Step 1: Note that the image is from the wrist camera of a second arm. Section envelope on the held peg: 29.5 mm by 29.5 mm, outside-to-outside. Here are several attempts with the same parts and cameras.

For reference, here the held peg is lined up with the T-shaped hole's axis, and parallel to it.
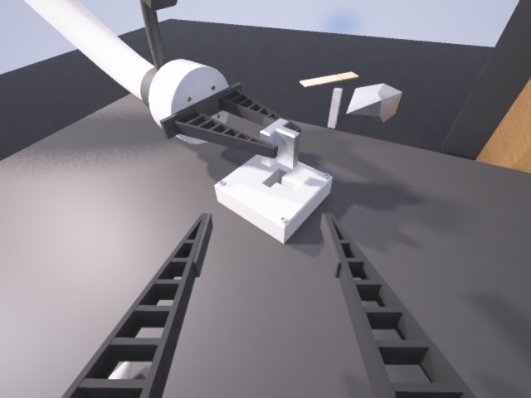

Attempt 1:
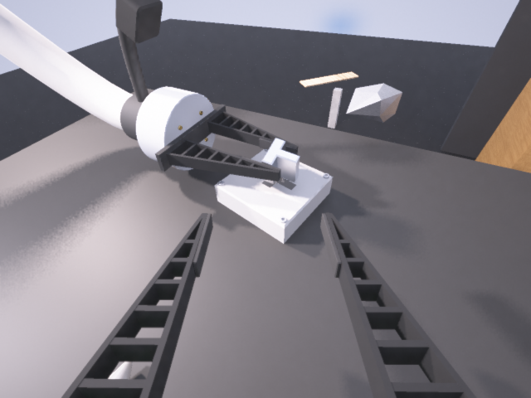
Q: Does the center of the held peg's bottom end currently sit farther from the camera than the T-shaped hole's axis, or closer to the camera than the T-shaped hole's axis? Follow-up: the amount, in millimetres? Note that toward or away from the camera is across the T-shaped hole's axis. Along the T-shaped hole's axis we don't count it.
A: 2.5 mm farther

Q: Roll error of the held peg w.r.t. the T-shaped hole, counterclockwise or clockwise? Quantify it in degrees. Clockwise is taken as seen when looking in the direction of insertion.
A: 11° counterclockwise

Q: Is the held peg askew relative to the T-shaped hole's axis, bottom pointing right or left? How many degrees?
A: 2° right
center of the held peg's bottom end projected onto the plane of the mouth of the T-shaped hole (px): [283, 179]
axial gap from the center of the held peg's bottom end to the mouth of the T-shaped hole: 6.8 mm
